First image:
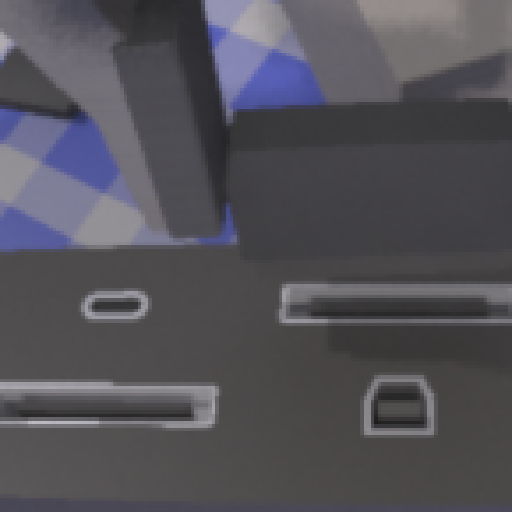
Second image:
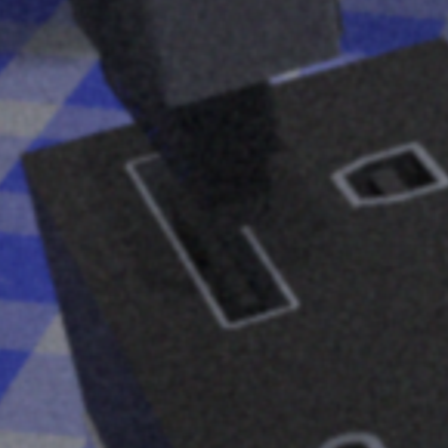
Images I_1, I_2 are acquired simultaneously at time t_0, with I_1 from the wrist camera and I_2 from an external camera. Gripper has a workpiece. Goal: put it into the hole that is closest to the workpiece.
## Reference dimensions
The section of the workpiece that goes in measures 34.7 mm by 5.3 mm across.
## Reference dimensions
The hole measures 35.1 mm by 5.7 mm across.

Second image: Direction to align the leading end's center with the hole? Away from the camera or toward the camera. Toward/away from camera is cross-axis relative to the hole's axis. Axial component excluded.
Away
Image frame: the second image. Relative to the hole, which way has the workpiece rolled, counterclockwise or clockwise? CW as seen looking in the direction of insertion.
Counterclockwise
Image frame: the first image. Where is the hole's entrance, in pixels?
(399, 303)
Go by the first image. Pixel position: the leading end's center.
(379, 260)
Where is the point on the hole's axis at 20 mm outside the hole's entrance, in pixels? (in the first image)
(399, 223)
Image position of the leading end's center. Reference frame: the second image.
(187, 146)
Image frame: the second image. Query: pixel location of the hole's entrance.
(207, 231)
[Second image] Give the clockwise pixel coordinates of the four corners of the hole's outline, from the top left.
(130, 164), (188, 148), (293, 305), (229, 326)
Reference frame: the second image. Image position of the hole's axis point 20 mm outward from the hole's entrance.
(164, 38)
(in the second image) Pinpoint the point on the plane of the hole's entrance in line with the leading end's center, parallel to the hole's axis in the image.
(209, 246)
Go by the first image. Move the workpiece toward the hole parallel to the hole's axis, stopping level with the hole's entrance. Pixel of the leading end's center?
(380, 300)
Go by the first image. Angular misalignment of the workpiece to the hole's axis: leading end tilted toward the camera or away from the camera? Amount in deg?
0.0°
